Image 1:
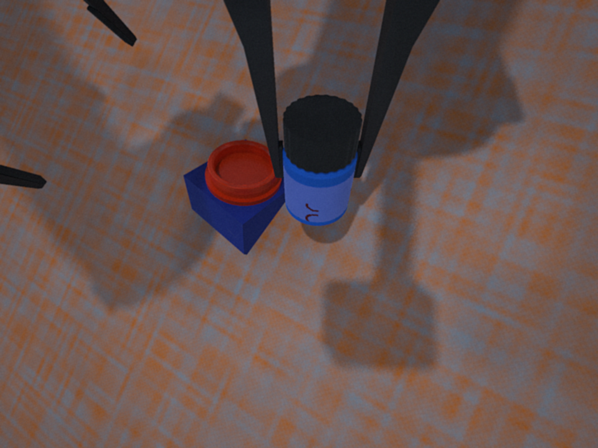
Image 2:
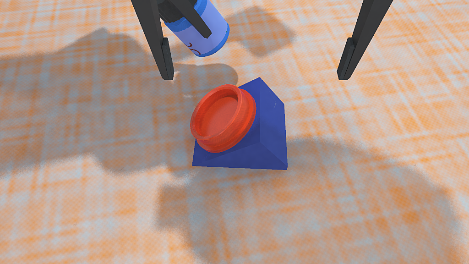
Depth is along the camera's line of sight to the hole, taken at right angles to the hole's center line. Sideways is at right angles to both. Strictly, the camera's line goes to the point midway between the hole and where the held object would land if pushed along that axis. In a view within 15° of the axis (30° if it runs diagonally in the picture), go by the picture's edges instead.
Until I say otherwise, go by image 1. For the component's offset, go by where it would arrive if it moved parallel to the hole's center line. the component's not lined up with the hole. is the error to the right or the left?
to the right
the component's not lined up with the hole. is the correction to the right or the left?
to the left
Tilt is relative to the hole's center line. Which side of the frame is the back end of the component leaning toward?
Left
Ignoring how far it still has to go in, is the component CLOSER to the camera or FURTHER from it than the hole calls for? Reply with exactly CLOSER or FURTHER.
CLOSER
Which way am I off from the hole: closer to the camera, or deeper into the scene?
Closer to the camera.
